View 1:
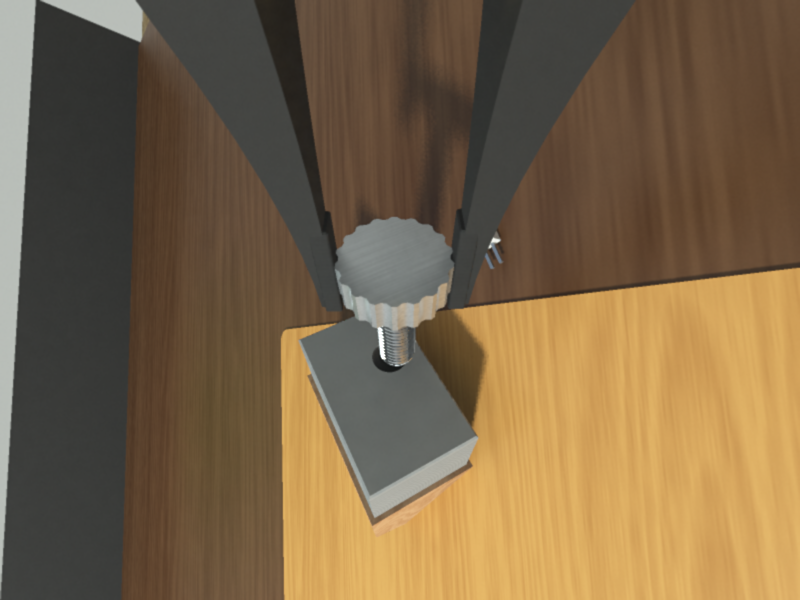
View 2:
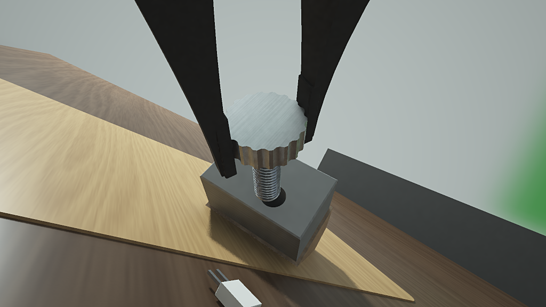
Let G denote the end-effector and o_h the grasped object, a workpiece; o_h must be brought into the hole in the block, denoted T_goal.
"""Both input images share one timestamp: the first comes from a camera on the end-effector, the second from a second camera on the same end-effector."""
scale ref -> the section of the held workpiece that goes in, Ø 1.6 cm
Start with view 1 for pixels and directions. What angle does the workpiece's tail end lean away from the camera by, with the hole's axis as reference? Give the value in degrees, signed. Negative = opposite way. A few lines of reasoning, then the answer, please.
Tip at (397,350)
50 mm back along its center line: (395,280)
If it were straight, that would be at (396,277)
The difference has a component of 2.4 px towards the camera
At about 2.22 px/mm, that's 2.4 / 2.22 = 1.1 mm
Its tail end leans asin(1.1 / 50) = 1° that way, so its tip points away from the camera
=> -1

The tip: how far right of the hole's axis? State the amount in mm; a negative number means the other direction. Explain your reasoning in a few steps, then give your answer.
Tip at (397,350), hole at (389,356)
Gap along the axis ≈ 7.2 mm
Pushed straight in, it lands at (397,358)
Its miss has a component of 7.6 px right
Scale that way ≈ 2.18 px/mm
Offset = 7.6 / 2.18 = 3.5 mm
=> 3.5

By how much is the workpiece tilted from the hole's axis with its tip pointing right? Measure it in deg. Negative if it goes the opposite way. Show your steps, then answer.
Tip at (397,350)
50 mm back along its center line: (395,280)
If it were straight, that would be at (396,277)
The difference has a component of 1.2 px left
At about 2.9 px/mm, that's 1.2 / 2.9 = 0.4 mm
Its tail end leans asin(0.4 / 50) = 0° that way
=> 0
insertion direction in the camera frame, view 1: [0.00, 0.60, 0.80]
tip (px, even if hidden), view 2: (267,191)
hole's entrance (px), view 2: (273,195)
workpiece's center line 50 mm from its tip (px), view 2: (265,135)
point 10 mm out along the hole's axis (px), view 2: (273,187)
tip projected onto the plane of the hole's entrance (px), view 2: (267,196)

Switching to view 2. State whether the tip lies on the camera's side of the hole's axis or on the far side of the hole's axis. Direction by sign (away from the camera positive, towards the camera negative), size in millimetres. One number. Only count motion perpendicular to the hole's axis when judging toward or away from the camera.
-0.6
